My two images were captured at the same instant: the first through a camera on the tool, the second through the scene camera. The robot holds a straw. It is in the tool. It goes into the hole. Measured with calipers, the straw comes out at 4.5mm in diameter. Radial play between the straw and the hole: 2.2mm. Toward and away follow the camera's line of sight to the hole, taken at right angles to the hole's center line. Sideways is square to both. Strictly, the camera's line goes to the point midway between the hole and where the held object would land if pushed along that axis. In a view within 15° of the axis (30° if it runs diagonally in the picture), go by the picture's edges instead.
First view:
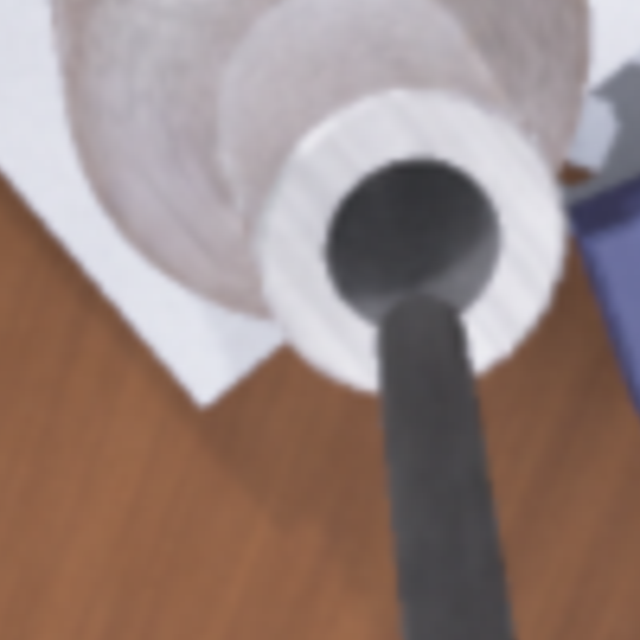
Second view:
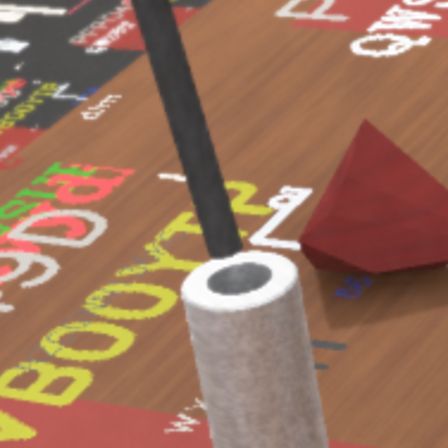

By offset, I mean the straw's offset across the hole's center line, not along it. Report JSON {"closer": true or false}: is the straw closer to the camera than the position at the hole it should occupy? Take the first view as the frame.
{"closer": false}
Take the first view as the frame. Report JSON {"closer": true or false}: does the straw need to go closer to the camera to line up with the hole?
{"closer": true}
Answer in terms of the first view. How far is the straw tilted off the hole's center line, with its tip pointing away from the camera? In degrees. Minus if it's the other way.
-2.4
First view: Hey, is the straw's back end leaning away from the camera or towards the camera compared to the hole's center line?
Away
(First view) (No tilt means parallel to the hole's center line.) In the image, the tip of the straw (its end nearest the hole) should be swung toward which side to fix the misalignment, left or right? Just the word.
left
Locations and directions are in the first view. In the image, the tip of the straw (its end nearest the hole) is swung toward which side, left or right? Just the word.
right
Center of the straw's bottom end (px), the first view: (421, 339)
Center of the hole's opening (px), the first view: (412, 246)
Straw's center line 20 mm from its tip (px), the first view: (441, 497)
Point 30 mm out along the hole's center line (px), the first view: (495, 419)
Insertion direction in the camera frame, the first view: [0.04, -0.46, 0.89]
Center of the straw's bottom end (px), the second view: (225, 249)
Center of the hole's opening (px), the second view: (239, 278)
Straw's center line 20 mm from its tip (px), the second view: (185, 114)
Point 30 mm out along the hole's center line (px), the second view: (199, 67)
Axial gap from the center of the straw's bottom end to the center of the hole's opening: 6.0 mm
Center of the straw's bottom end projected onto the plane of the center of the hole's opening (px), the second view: (233, 290)
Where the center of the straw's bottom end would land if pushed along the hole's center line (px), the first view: (407, 307)
